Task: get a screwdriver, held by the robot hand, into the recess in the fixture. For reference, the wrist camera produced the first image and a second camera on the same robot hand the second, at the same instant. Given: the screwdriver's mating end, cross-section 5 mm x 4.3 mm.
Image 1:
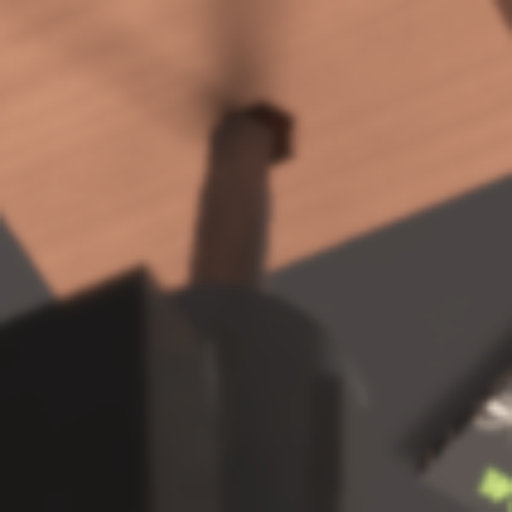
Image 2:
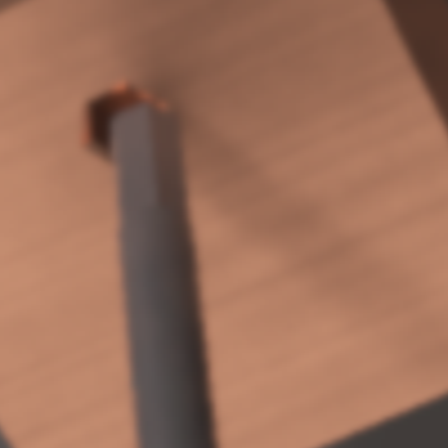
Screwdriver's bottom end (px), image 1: [240, 145]
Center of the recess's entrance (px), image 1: [260, 136]
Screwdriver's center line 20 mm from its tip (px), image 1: [229, 259]
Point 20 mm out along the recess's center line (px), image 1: [270, 317]
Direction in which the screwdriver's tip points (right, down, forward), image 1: [0.02, -0.44, 0.90]
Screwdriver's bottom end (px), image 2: [145, 128]
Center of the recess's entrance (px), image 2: [124, 126]
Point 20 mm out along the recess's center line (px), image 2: [123, 279]
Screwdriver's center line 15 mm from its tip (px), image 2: [161, 289]
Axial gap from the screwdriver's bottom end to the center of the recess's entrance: 0.7 mm
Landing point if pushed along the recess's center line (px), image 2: [145, 123]
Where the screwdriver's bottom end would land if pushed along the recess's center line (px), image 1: [240, 139]

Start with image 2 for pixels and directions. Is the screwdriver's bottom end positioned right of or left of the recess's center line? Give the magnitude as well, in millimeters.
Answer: 1.4 mm right

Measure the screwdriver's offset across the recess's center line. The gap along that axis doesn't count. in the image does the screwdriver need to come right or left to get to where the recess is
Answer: left

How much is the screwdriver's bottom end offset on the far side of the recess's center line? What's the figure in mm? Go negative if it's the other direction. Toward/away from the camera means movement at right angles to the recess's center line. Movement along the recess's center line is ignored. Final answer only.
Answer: -0.3

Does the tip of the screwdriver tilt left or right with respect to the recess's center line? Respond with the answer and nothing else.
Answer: Left

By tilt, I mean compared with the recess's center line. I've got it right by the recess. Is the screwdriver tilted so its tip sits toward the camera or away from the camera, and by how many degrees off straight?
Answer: Tip toward the camera, 14.3°

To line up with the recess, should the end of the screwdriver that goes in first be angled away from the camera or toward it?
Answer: away

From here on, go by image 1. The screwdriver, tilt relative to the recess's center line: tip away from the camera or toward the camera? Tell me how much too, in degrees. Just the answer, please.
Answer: 14.5 degrees away
